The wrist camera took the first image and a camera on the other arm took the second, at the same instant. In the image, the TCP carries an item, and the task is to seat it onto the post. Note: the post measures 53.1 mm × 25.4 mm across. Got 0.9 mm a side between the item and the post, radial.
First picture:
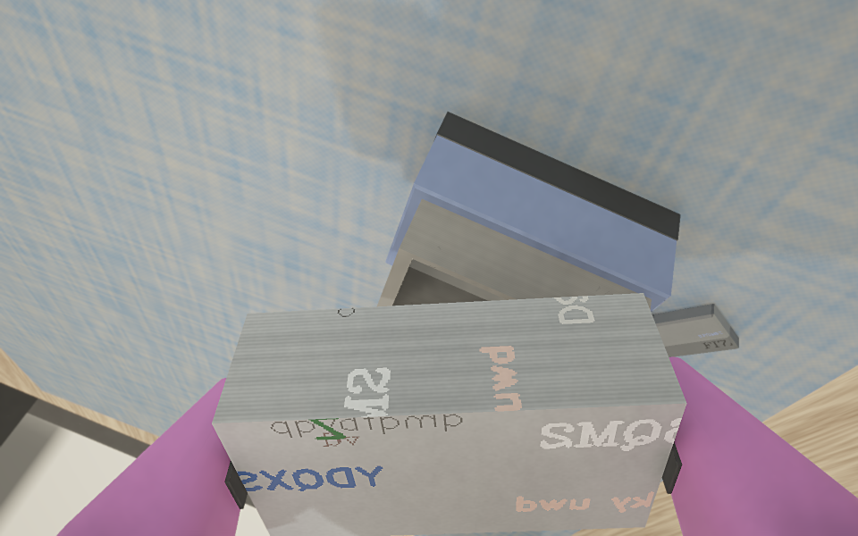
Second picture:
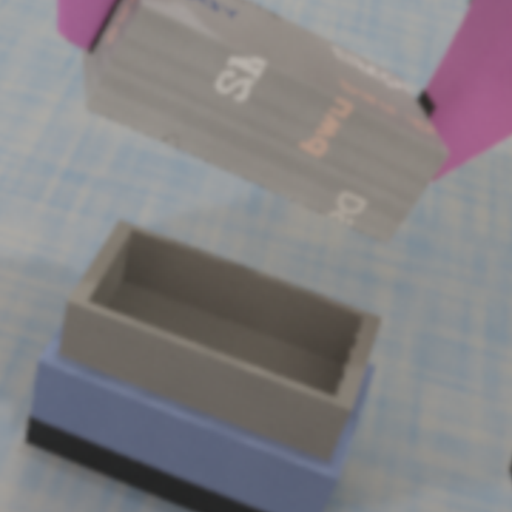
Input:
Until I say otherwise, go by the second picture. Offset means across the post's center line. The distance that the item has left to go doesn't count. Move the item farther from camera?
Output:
No

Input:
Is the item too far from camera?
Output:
Yes

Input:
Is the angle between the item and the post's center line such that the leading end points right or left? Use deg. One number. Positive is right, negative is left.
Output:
-16

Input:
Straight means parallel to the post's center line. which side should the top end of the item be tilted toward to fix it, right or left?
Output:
left

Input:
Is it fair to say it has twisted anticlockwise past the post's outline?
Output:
Yes

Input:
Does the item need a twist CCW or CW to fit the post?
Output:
It needs a 21° twist CW.

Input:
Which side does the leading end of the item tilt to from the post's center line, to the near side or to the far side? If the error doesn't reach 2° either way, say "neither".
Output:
near side

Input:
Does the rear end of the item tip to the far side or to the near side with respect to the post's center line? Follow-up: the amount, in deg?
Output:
15° to the far side
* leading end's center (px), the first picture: (447, 370)
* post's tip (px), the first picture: (500, 329)
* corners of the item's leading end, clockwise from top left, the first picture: (247, 311), (642, 291), (615, 419), (293, 432)
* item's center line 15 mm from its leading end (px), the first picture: (450, 448)
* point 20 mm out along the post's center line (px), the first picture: (475, 413)
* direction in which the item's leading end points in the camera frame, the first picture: [0.00, -0.65, 0.76]
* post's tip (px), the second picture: (229, 309)
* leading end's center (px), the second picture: (231, 137)
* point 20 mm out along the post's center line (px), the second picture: (254, 225)
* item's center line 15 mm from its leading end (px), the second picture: (272, 68)
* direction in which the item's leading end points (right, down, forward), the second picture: [-0.42, 0.76, 0.49]
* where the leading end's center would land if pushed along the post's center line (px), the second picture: (207, 232)
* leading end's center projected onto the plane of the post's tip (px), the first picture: (483, 267)

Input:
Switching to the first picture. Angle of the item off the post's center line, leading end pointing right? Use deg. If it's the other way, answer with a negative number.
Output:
-16

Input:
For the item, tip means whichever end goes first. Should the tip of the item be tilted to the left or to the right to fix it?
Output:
The tip should be tilted to the right.
